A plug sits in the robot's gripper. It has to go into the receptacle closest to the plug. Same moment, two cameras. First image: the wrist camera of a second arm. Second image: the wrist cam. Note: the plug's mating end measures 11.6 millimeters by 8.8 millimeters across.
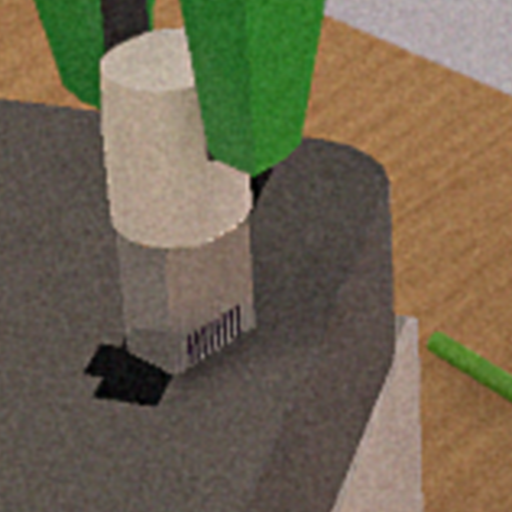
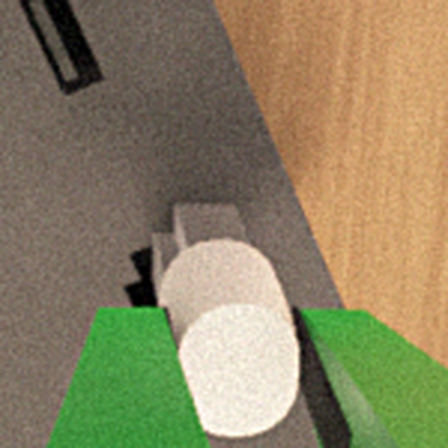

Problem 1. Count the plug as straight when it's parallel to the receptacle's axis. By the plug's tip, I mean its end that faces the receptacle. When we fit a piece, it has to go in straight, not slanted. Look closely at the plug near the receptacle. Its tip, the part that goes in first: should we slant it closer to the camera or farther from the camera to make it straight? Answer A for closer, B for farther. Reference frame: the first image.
B
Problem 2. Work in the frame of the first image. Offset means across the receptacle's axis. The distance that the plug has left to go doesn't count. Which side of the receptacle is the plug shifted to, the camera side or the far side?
The far side, 1.3 mm.
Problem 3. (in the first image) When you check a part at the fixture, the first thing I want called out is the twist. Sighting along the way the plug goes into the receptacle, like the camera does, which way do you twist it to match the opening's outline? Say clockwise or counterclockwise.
counterclockwise
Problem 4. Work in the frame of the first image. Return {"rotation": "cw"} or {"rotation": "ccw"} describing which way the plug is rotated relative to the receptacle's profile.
{"rotation": "cw"}
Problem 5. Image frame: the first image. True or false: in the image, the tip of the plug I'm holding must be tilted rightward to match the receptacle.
True
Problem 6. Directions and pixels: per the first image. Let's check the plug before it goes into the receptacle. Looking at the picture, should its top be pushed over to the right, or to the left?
Left
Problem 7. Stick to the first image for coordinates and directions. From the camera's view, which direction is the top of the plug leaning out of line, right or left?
Right
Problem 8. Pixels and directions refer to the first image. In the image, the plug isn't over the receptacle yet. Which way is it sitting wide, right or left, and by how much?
Right, 5.2 mm
